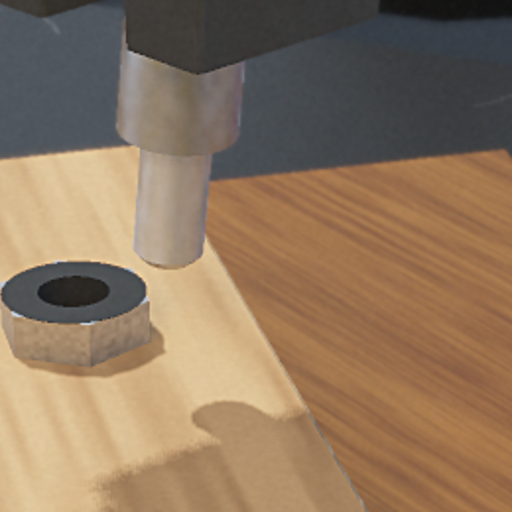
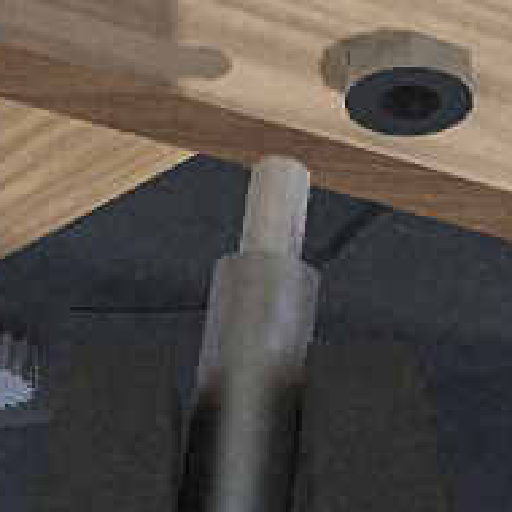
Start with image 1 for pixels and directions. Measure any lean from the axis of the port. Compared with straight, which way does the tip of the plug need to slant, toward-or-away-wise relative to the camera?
Toward the camera
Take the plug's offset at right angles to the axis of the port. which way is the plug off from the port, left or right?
right
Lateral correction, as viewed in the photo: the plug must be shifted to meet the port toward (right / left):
Left
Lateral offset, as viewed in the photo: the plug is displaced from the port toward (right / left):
Right
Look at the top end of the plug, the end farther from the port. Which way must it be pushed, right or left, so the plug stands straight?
Left
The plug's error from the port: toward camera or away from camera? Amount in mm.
Toward camera, 8.9 mm.
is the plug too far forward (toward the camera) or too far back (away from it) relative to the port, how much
too far forward, 8.9 mm
